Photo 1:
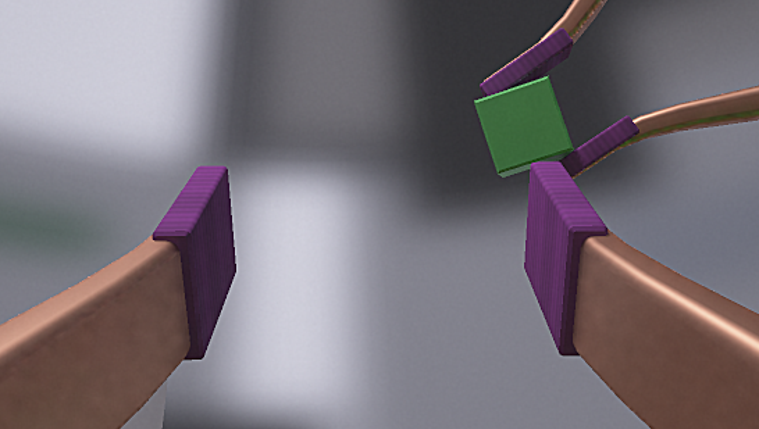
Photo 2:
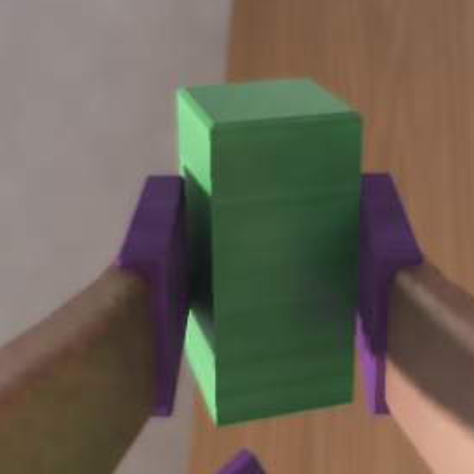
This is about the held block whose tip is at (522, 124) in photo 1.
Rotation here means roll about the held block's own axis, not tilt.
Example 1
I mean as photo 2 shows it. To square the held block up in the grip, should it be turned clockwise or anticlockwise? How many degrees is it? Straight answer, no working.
Clockwise, 16.4°
